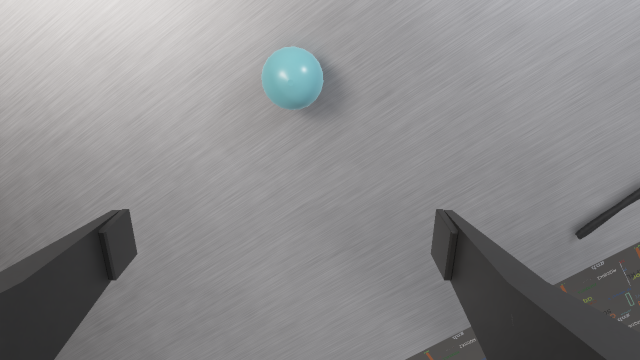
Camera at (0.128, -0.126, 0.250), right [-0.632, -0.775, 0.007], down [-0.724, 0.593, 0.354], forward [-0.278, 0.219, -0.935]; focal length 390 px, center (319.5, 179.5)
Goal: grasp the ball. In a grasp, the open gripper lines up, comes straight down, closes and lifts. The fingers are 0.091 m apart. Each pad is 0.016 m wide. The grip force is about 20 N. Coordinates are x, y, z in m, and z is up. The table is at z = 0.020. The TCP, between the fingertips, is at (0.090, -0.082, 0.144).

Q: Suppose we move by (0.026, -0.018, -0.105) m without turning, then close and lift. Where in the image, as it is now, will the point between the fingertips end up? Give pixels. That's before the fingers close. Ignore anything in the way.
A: (292, 83)

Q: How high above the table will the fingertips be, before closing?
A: 0.019 m

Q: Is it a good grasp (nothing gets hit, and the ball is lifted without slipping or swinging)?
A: Yes.

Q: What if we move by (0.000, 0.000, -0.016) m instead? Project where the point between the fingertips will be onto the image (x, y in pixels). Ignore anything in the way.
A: (287, 208)

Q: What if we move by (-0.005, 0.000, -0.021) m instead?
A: (297, 213)
